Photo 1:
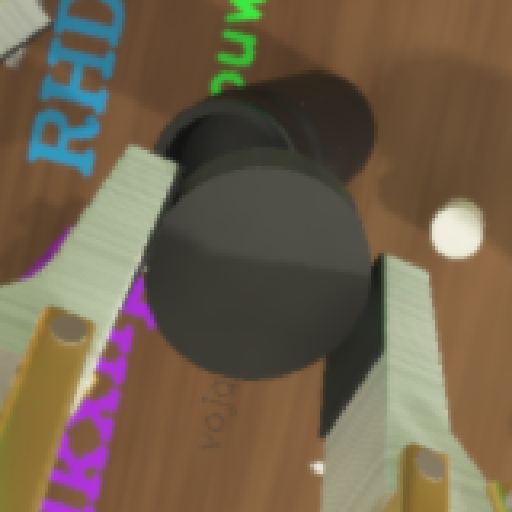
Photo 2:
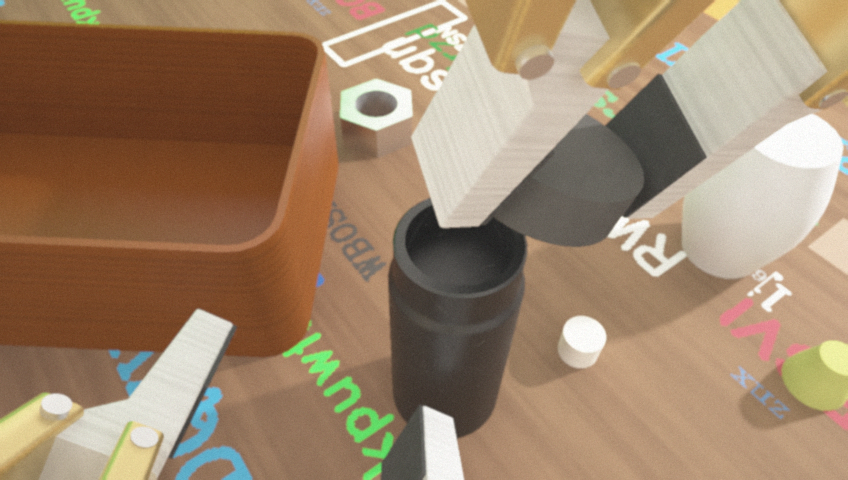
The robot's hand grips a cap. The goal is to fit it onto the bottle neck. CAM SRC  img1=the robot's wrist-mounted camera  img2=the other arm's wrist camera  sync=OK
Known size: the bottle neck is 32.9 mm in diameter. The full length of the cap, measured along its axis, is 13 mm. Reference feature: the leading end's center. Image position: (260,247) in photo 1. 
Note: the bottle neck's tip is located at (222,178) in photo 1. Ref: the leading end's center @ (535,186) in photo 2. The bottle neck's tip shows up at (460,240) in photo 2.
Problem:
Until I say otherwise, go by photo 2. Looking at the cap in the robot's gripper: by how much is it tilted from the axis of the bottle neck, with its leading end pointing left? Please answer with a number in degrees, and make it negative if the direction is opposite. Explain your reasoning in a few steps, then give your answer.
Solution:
Leading end at (535,186)
10 mm back along its center line: (555,151)
If it were straight, that would be at (543,153)
The difference has a component of 12.3 px right
At about 4.71 px/mm, that's 12.3 / 4.71 = 2.6 mm
Its rear end leans asin(2.6 / 10) = 15° that way, so its leading end points left
Final answer: 15

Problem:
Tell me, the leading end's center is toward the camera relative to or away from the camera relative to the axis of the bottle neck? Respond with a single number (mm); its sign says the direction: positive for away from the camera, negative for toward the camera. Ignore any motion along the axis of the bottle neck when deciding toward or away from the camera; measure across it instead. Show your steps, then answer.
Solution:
Photo 2: leading end at (535,186), bottle neck at (460,240)
Photo 1: leading end at (260,247), bottle neck at (222,178)
Let g be the gap along the axis, d the offset away from photo 2's camera, and s the offset to the right in photo 2
s ≈ 15.2 mm
In photo 2 it looks 13.8 mm out along the axis: 0.64 g + 0.77 d - 0.06 s = 13.8
In photo 1 it looks -0.8 mm out along the axis: 0.38 g - 0.92 d - 0.05 s = -0.8
Solving: g = 15.3 mm, d = 6.4 mm
Final answer: 6.4

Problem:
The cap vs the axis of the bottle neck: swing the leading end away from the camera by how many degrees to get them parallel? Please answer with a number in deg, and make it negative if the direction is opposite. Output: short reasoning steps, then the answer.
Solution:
Leading end at (535,186)
10 mm back along its center line: (555,151)
If it were straight, that would be at (543,153)
The difference has a component of 6.0 px away from the camera
At about 3.1 px/mm, that's 6.0 / 3.1 = 1.9 mm
Its rear end leans asin(1.9 / 10) = 11° that way, so its leading end points toward the camera
Final answer: 11
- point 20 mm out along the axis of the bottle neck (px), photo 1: (184,197)
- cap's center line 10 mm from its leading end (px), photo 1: (260,269)
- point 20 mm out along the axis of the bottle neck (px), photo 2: (466,181)
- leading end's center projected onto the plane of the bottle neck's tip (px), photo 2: (525,230)
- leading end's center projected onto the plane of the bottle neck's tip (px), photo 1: (284,228)

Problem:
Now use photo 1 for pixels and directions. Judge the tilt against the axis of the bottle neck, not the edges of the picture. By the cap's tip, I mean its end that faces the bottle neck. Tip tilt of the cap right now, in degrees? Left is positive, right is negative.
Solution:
+17°

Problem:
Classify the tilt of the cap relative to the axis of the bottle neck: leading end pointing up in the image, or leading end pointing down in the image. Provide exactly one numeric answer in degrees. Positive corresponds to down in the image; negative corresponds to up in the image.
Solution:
-7

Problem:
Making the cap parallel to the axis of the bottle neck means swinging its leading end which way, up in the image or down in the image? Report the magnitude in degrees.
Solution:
7° down

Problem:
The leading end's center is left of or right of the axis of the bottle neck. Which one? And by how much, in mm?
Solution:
13.1 mm right

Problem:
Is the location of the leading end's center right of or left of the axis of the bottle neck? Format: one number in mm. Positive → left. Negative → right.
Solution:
-13.1
